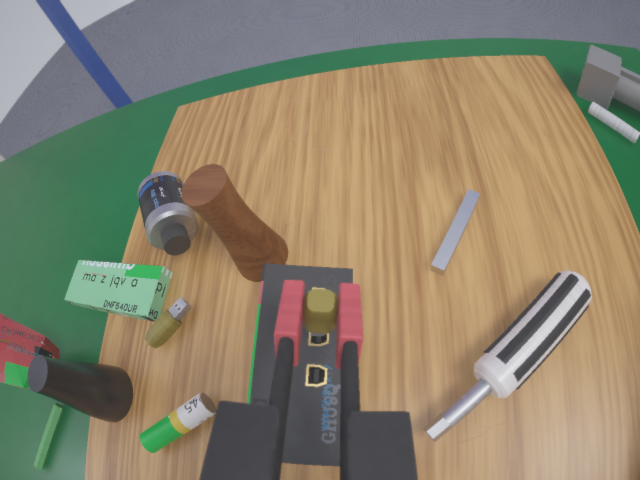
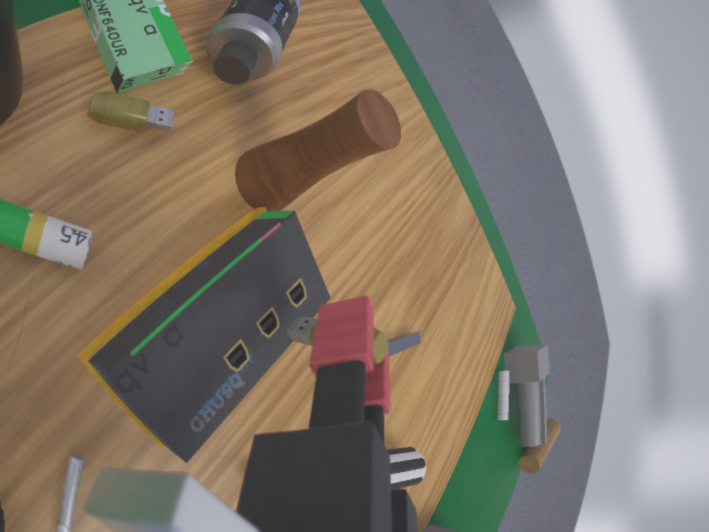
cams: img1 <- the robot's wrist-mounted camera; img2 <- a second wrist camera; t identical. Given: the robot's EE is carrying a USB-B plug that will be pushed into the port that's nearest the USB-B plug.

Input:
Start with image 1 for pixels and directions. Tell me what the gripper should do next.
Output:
It's lined up and straight, so guide it straight in.
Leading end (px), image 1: (319, 327)
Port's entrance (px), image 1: (318, 335)
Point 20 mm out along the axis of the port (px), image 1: (319, 324)
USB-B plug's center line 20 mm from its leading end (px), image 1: (320, 314)
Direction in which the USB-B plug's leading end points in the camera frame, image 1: [-0.02, 0.48, 0.88]
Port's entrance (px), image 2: (269, 323)
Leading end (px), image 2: (296, 329)
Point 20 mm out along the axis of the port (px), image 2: (306, 332)
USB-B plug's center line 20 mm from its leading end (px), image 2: (339, 339)
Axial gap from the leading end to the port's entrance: 15 mm
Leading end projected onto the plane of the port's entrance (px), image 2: (269, 323)
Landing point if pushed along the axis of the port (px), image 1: (318, 335)

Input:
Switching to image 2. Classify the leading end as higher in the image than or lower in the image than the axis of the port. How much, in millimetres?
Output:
0 mm
